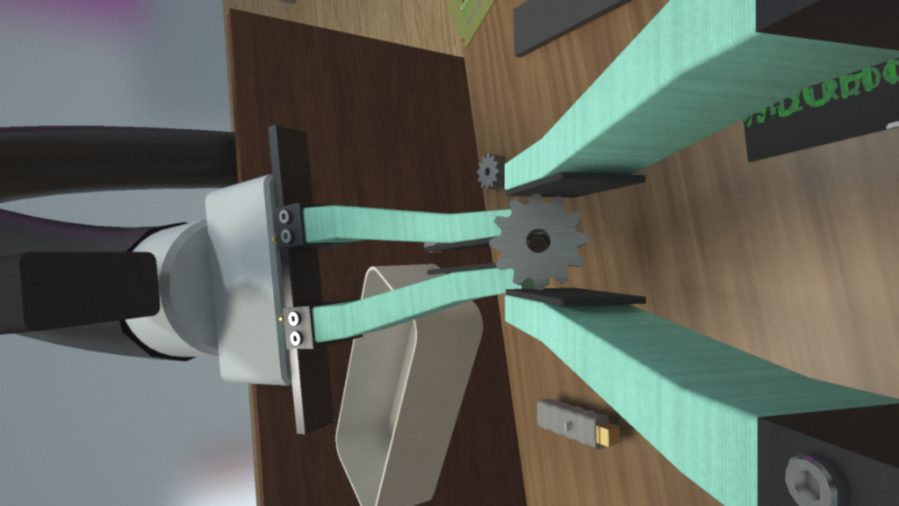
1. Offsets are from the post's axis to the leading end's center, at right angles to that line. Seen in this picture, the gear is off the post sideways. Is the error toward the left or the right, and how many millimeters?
Toward the right, 0.6 mm
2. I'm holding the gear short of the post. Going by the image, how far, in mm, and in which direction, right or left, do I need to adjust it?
0.6 mm, left
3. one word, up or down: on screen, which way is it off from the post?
up
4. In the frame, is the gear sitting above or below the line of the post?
Above
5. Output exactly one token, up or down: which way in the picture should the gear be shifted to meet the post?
down
